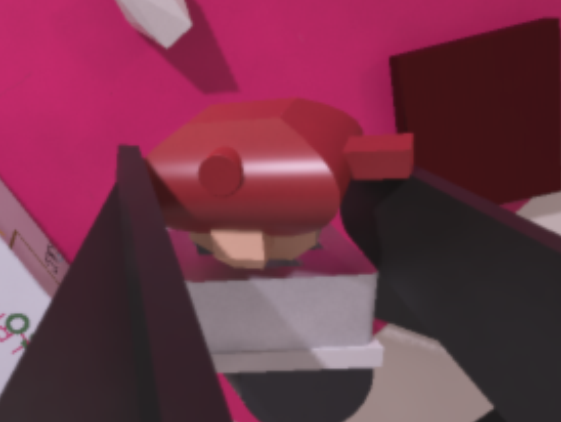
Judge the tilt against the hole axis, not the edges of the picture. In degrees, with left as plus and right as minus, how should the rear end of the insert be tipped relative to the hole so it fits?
-7°
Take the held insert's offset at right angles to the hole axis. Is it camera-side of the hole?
Yes.
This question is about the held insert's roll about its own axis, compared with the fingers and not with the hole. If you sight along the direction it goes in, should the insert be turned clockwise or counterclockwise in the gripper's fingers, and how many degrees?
Counterclockwise, 28 degrees
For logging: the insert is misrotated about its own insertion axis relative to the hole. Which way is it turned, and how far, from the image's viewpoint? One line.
clockwise 28 degrees
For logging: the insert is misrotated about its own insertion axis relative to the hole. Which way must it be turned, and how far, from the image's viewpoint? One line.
counterclockwise 28 degrees
